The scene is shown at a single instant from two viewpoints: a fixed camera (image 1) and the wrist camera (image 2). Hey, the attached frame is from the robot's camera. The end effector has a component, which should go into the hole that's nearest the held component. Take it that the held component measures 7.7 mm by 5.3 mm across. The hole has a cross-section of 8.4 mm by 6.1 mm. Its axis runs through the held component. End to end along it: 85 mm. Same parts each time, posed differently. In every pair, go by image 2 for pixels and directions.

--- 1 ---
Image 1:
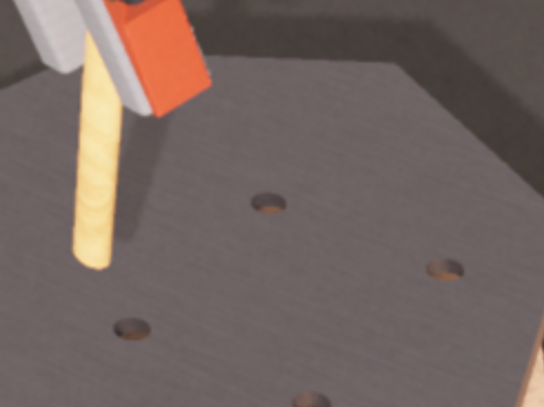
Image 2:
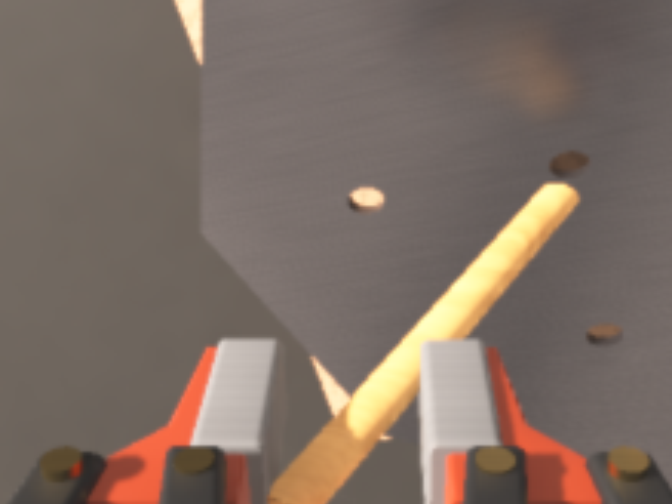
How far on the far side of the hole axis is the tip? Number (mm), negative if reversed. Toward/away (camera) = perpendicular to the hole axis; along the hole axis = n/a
-4

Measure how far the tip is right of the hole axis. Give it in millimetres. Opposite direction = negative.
-1

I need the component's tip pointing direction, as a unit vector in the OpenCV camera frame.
[0.53, -0.52, 0.67]

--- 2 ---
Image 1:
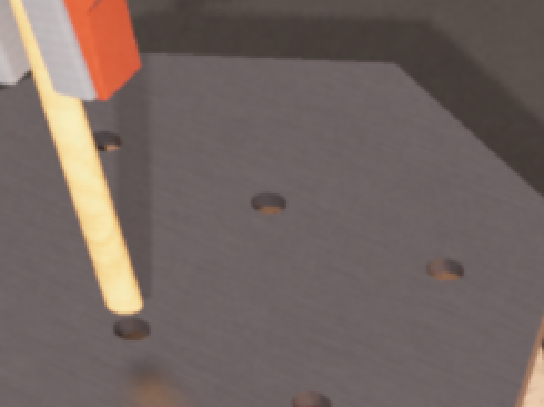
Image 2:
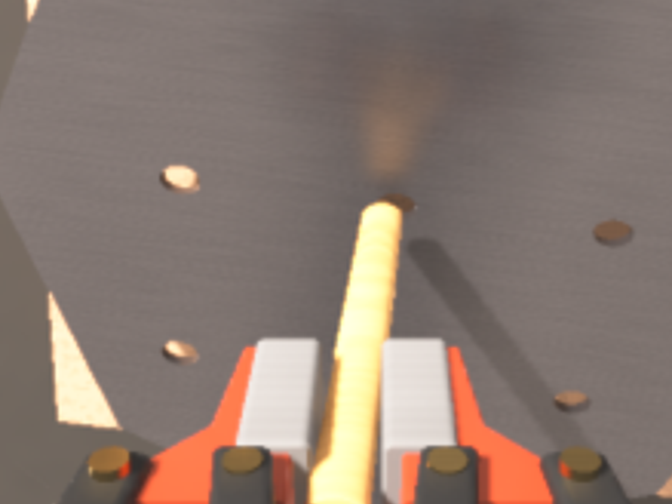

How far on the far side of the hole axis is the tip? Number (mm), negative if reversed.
-2

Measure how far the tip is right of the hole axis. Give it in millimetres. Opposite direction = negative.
-2

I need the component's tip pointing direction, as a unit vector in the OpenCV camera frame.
[0.07, -0.47, 0.88]

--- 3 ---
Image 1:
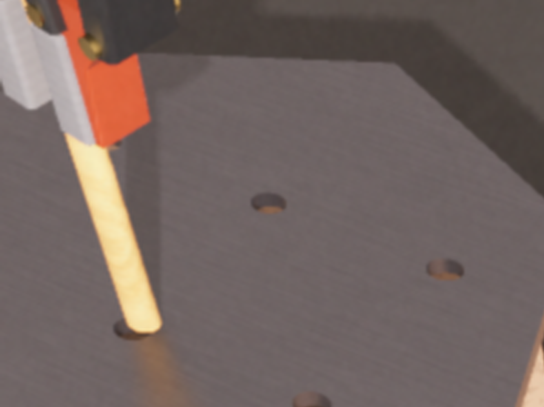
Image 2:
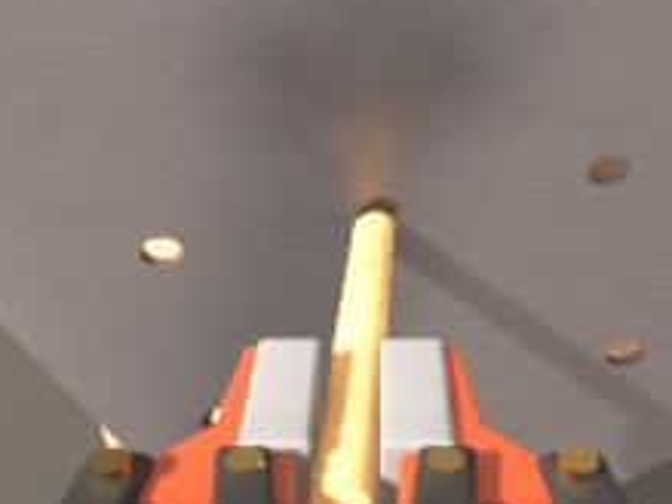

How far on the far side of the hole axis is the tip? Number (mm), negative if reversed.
3

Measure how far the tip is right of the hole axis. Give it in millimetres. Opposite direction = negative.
-1

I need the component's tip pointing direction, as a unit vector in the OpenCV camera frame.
[0.04, -0.43, 0.90]

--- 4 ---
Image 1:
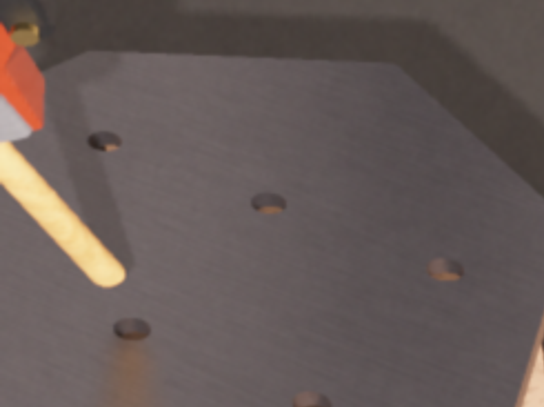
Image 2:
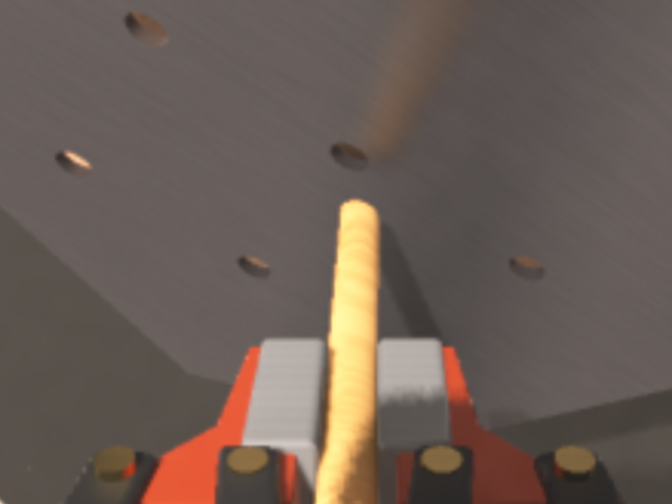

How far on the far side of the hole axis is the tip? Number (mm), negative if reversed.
6

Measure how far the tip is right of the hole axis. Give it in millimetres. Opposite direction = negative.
5

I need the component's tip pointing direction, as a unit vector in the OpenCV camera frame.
[0.00, -0.47, 0.88]

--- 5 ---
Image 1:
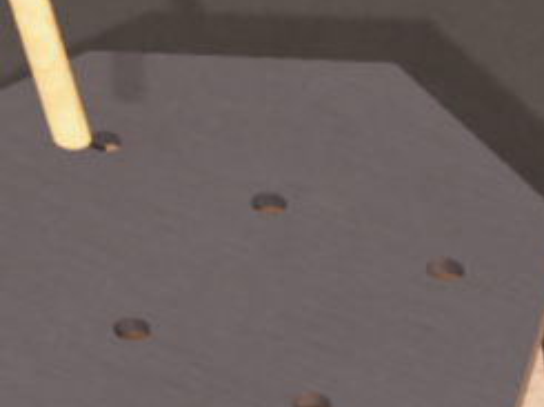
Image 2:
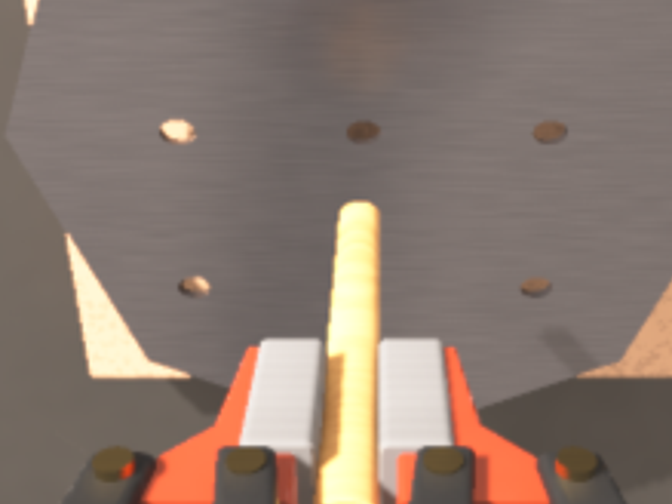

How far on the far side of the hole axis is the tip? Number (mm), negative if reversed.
0

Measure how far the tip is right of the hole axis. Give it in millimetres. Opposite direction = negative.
0

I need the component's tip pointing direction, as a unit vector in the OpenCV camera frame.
[0.00, -0.47, 0.88]
